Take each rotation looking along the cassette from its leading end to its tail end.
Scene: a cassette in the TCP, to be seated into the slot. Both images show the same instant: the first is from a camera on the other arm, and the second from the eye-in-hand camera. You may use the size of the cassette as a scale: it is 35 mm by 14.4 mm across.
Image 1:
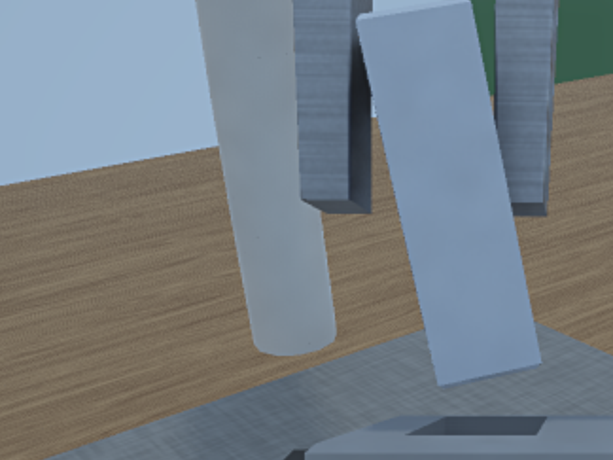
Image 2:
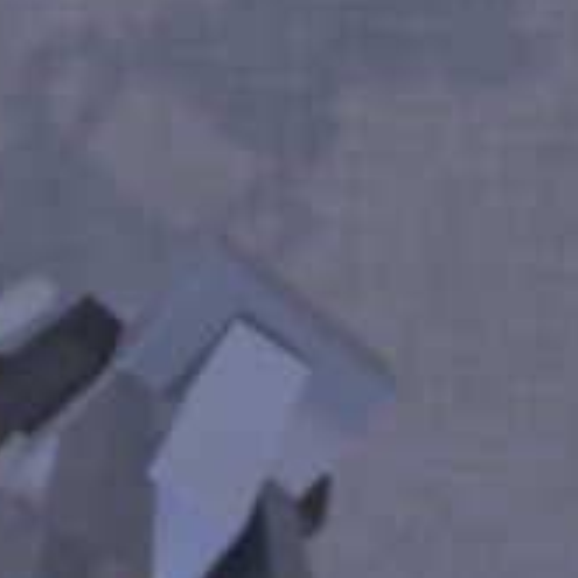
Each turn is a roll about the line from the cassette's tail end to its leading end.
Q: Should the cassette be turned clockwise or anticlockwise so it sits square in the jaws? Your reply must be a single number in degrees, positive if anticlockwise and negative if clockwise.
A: 11.5
